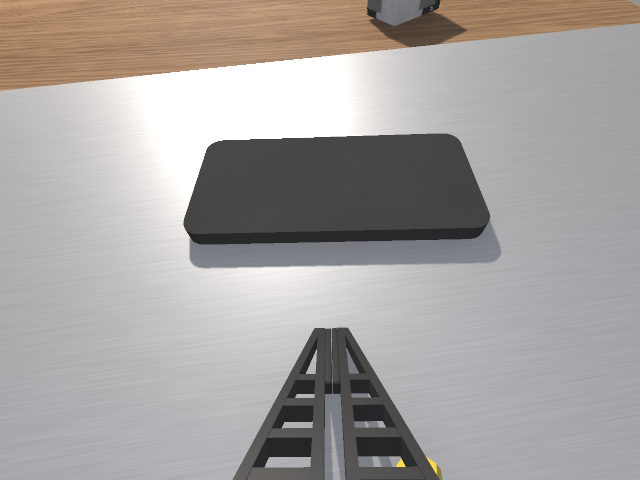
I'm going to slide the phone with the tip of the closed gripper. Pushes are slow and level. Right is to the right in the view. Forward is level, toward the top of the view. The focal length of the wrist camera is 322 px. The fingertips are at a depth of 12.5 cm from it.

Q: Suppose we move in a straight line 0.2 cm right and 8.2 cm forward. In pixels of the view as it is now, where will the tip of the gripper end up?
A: (332, 183)

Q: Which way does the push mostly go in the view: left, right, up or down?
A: up

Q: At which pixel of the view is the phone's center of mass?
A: (333, 184)

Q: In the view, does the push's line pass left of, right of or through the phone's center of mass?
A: Through it

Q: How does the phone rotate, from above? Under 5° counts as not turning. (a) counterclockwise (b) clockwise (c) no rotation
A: c
